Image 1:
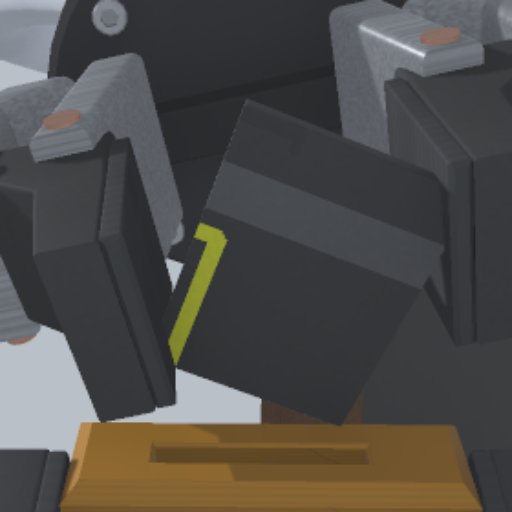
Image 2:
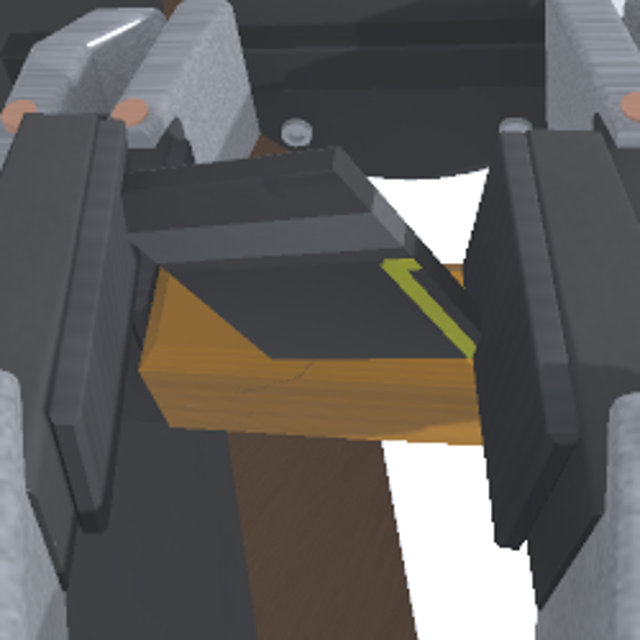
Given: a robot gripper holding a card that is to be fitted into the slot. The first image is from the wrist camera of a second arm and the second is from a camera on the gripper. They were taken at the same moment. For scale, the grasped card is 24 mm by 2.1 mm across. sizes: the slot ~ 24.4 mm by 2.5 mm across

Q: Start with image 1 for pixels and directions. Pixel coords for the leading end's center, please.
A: (245, 388)
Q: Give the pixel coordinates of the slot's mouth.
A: (260, 453)
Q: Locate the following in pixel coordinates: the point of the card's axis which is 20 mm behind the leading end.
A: (312, 248)
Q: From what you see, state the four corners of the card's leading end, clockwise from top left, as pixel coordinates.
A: (151, 349), (339, 416), (340, 427), (147, 359)
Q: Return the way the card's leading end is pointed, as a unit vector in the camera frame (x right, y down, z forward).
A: [-0.34, 0.79, 0.50]
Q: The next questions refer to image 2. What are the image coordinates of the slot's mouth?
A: (372, 307)
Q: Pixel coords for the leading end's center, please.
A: (383, 348)
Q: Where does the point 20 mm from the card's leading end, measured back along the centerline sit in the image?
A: (277, 247)
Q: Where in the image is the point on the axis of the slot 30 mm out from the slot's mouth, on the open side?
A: (333, 131)
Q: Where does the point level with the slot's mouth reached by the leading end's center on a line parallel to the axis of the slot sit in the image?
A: (387, 368)
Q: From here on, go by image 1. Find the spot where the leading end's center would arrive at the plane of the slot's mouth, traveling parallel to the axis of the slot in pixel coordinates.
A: (245, 415)
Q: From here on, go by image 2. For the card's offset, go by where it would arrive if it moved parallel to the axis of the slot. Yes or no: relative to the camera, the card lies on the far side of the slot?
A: No
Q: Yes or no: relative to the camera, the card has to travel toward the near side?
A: No
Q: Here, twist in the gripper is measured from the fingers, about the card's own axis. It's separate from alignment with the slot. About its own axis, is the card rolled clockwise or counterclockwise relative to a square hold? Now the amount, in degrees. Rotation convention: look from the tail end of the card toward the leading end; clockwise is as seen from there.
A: 12° clockwise
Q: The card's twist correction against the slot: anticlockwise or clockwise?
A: The twist correction is anticlockwise.
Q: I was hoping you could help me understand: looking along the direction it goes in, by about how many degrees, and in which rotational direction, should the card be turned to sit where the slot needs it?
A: 6° counterclockwise
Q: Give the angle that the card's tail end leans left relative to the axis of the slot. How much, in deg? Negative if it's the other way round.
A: +20
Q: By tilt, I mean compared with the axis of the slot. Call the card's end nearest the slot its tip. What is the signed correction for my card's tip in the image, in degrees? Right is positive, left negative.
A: -20°
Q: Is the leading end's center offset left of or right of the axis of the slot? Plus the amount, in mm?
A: 0.1 mm right
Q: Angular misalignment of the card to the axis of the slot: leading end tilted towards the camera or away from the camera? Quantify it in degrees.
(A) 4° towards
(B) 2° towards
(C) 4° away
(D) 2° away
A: A
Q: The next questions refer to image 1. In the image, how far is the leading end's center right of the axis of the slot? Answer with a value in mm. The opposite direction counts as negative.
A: -1.9
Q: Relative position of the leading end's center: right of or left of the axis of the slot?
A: Left
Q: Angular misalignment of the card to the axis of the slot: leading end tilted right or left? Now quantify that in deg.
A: 20° left
